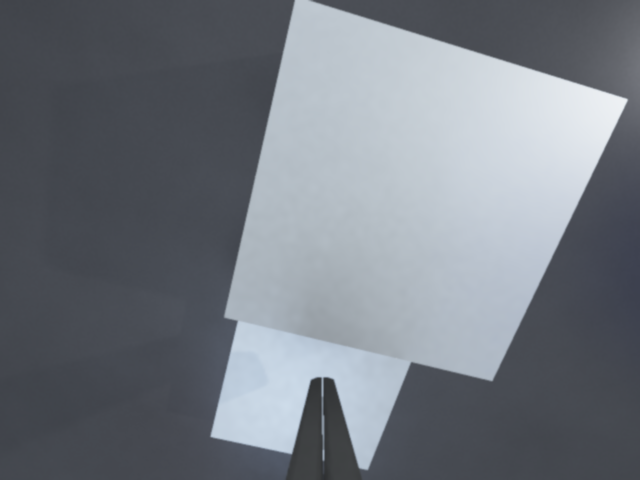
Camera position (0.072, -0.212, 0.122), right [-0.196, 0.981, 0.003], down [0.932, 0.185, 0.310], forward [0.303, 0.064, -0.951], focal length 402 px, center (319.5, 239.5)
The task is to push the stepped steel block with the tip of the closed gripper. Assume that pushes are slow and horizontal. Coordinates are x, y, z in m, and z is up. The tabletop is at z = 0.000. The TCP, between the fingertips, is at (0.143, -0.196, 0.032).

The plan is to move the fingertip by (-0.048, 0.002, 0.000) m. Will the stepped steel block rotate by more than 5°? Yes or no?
No
